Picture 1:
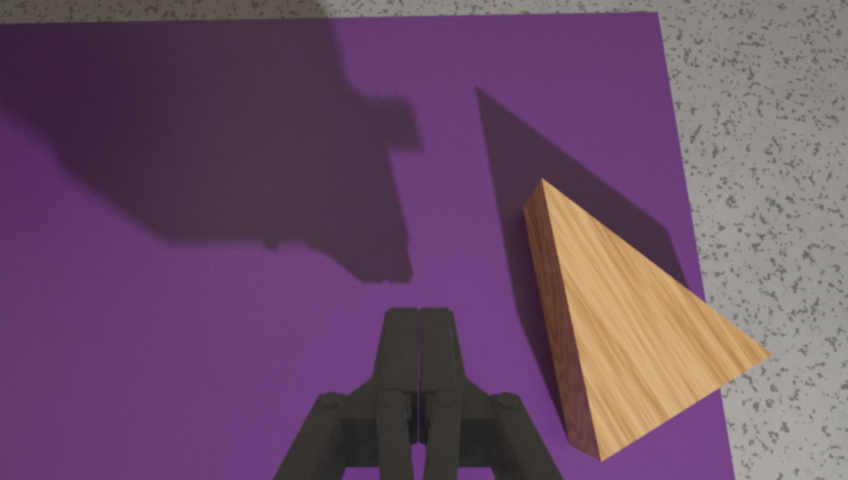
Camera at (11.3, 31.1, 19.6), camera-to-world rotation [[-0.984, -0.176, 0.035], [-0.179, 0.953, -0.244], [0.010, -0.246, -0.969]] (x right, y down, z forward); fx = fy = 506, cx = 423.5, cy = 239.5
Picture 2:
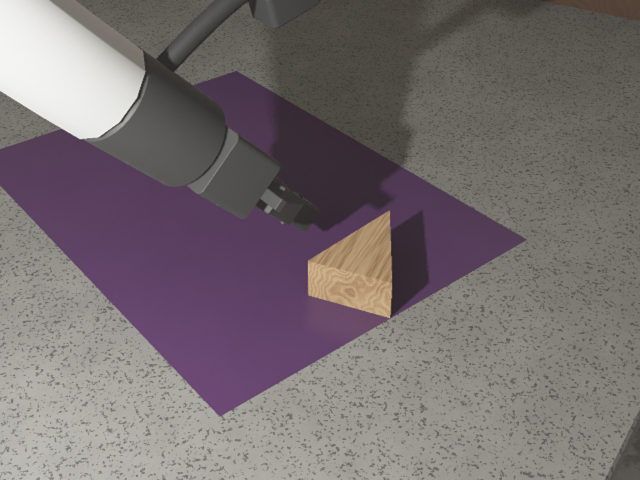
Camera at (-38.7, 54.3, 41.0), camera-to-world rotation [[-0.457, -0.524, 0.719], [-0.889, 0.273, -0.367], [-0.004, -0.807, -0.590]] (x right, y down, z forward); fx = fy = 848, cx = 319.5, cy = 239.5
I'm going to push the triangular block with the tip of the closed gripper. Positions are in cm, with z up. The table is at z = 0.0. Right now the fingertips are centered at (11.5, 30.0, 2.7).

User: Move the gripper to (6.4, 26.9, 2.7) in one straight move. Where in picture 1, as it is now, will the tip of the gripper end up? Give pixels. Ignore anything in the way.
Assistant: (582, 267)

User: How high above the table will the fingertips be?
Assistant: 2.7 cm

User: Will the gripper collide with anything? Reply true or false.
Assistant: true

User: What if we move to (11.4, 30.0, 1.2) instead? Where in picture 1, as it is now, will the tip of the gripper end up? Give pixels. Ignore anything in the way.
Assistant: (420, 335)

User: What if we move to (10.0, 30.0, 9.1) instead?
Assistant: (489, 324)
